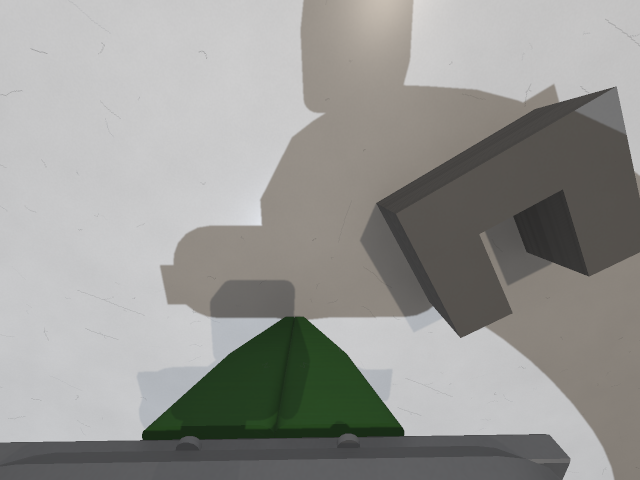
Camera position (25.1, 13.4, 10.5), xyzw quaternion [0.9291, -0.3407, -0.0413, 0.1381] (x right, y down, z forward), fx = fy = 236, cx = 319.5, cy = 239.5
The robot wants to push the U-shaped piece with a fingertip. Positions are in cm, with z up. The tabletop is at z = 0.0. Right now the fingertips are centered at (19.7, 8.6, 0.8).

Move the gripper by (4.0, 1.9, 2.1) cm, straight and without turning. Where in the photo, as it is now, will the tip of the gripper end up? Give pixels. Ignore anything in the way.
(339, 262)

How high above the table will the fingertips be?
2.9 cm

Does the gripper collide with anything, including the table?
No.

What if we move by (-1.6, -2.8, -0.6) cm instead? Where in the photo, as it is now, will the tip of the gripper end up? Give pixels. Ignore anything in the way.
(308, 367)

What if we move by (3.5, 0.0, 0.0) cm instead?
(353, 281)

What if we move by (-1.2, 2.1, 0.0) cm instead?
(246, 310)
